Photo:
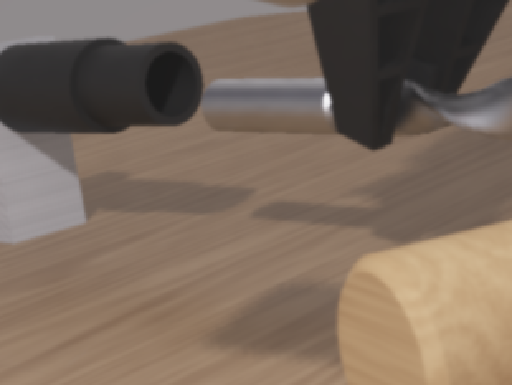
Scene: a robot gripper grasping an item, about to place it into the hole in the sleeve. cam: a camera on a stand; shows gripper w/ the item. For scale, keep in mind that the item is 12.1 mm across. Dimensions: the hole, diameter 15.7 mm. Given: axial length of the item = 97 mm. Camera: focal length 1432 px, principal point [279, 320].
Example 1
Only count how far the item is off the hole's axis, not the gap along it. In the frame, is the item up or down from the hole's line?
It's down from the line in the frame.
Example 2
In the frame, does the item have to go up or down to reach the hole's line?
It has to go up in the frame.
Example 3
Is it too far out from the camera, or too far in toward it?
Too far out from the camera, 1 mm.
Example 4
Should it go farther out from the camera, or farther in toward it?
Farther in toward the camera, 1 mm.
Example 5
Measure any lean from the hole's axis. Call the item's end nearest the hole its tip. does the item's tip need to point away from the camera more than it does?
no
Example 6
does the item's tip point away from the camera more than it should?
yes
